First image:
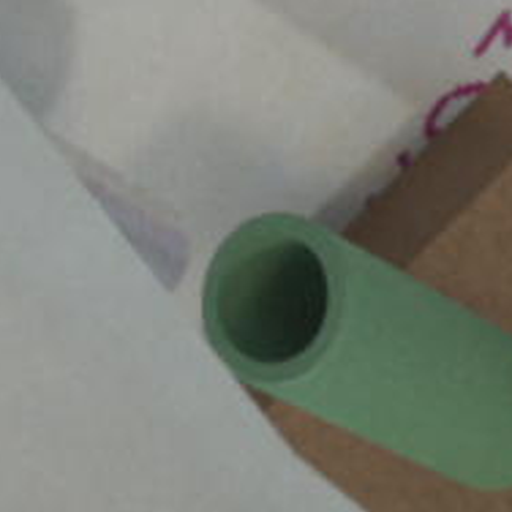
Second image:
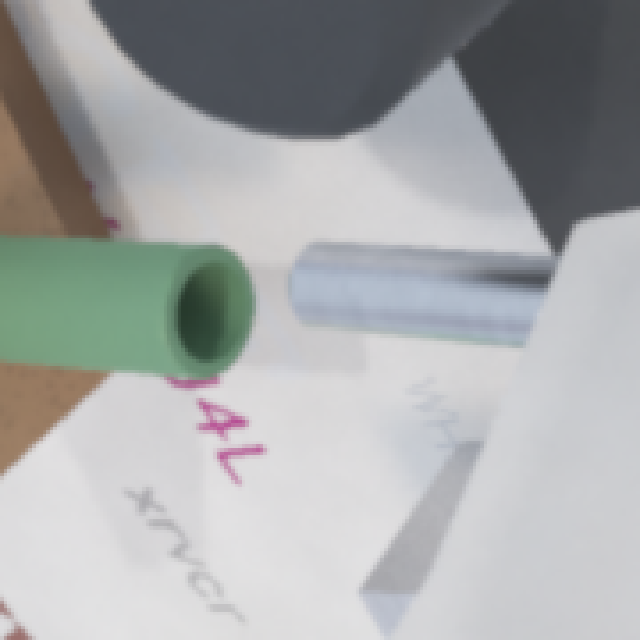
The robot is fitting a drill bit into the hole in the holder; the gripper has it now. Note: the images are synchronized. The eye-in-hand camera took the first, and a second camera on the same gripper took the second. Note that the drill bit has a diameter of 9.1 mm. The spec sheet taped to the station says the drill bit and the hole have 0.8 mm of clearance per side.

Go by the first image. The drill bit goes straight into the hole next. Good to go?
Not yet. Tilt the drill bit's tail end 2.3° down in the image, pivoting on its leading end. Shift the drill bit 1.6 mm up in the image and 3.3 mm closer to the camera. Then guide it straight in.
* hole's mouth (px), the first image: (271, 296)
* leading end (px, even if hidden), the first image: (148, 255)
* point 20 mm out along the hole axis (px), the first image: (127, 222)
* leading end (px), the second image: (309, 283)
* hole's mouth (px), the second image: (212, 312)
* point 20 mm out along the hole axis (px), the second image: (368, 322)
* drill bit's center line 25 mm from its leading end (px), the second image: (525, 301)
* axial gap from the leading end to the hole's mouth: 12.2 mm
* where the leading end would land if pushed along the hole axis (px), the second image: (216, 278)
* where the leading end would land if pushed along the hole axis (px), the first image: (234, 298)
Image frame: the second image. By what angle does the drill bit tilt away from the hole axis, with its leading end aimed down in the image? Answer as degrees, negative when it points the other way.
-1.2
